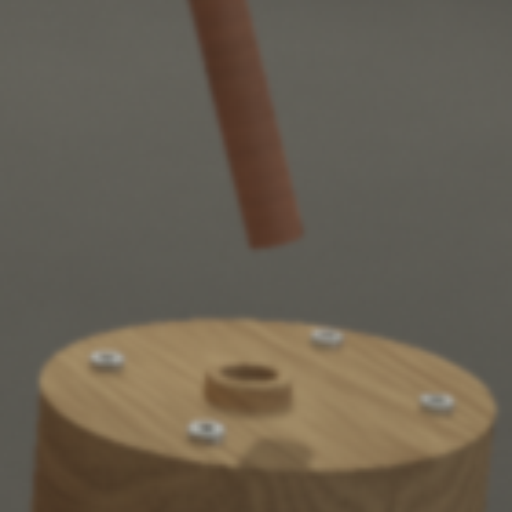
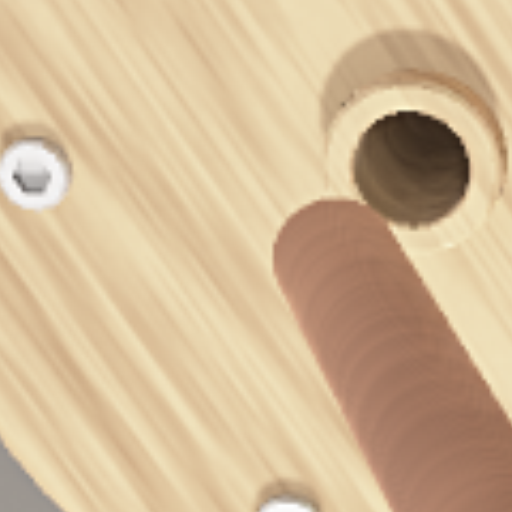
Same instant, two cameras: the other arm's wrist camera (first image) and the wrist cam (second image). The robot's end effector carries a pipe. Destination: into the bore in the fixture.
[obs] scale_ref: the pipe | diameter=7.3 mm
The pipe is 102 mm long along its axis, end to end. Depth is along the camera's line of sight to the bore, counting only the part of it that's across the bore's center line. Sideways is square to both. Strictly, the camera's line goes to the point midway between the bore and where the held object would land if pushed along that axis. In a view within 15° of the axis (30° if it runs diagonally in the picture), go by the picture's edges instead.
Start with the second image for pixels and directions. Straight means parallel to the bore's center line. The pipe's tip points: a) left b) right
a
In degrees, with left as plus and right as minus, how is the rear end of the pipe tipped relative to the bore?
-17°
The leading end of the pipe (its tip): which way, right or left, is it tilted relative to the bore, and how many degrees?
Left, 17°
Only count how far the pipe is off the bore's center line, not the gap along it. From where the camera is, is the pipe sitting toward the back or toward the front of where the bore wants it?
back
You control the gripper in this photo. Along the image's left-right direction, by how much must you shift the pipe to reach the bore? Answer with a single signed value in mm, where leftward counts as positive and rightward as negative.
-1 mm
